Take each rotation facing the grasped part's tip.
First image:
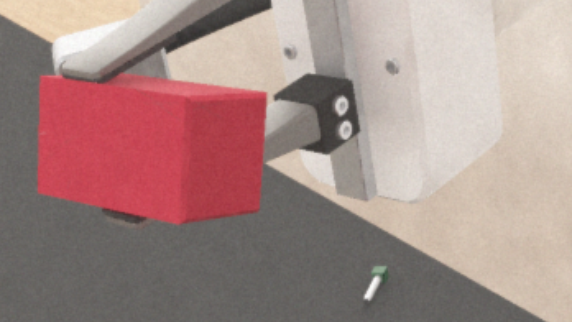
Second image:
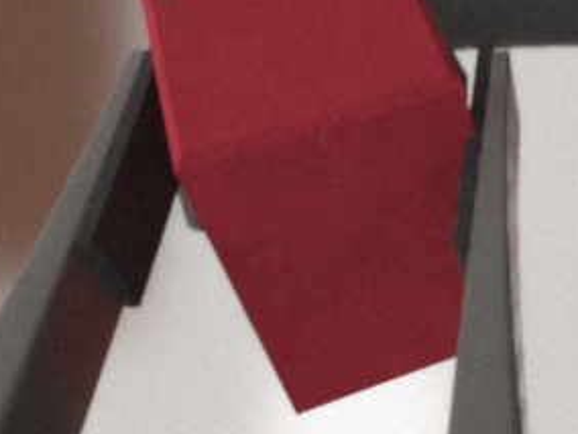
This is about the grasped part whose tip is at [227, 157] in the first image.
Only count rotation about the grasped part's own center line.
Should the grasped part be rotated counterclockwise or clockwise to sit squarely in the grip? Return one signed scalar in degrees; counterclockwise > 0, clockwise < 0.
+24
